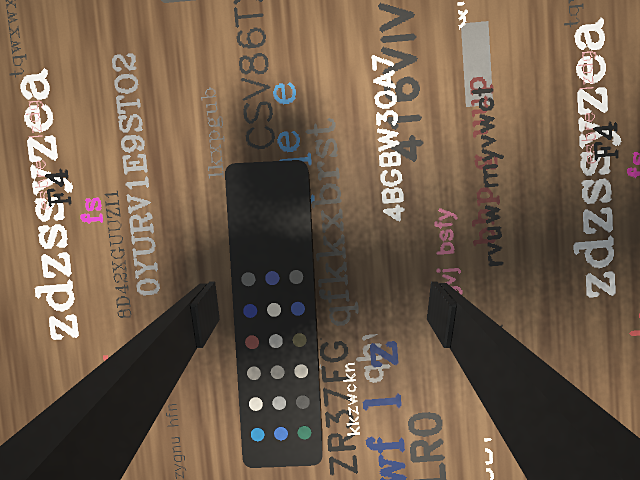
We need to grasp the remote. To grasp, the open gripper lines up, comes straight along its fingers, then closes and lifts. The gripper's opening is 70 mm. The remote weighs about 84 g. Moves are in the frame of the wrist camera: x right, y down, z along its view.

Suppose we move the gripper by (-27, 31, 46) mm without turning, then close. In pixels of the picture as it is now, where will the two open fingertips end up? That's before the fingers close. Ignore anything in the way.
(195, 346) and (339, 346)

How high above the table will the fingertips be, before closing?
22 mm

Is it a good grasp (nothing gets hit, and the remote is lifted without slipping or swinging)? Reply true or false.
false
